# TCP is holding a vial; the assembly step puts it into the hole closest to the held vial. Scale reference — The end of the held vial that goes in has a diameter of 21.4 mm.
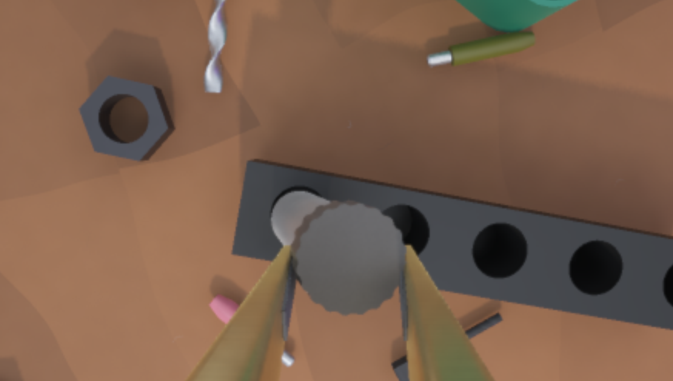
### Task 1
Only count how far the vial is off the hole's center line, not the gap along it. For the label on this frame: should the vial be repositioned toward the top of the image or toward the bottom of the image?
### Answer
Top
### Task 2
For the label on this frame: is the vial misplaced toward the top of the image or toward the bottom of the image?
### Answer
Bottom
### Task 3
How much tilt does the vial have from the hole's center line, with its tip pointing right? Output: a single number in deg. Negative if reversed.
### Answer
-7
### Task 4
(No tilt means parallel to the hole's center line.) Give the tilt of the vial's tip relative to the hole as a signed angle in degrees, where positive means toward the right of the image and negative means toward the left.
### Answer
-7°
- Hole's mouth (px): (299, 214)
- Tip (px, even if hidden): (299, 219)
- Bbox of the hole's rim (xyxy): [270, 185, 328, 243]
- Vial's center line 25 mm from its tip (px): (307, 225)
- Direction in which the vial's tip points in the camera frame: [-0.21, -0.11, 0.97]
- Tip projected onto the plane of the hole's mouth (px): (299, 218)
